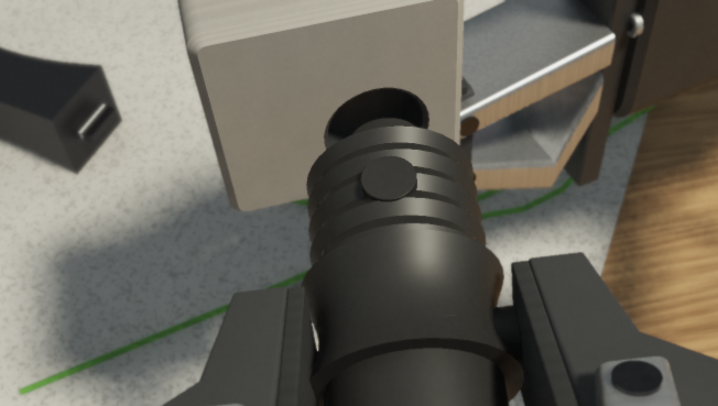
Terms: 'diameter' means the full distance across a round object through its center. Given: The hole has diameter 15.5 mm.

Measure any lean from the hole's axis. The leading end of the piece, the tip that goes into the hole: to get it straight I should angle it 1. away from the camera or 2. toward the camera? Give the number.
1
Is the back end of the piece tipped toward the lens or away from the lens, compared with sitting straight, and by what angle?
Away from the lens, 2°
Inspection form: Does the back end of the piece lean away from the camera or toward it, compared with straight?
The back end leans 2° away from the camera.
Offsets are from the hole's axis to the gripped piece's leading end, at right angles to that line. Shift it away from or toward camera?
Away
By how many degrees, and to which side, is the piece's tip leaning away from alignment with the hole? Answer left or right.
10 degrees, right
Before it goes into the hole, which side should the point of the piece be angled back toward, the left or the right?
It should be angled back toward the left.
